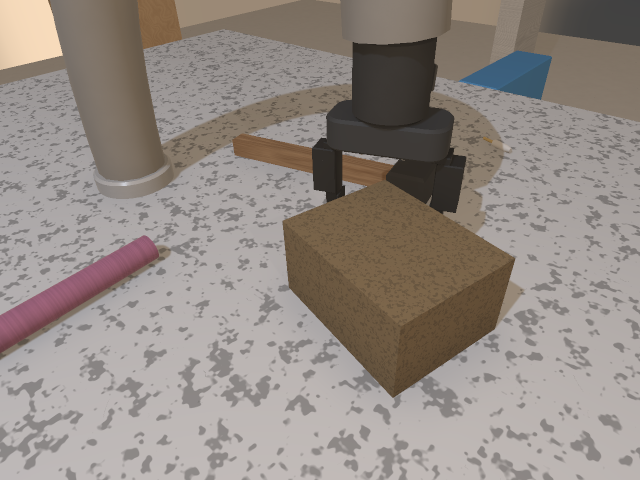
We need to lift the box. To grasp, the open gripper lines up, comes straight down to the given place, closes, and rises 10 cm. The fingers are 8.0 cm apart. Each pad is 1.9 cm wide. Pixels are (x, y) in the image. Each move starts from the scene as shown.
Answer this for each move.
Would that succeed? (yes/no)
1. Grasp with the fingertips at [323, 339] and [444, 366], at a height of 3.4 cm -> no
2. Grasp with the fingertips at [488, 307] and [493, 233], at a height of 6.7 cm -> no
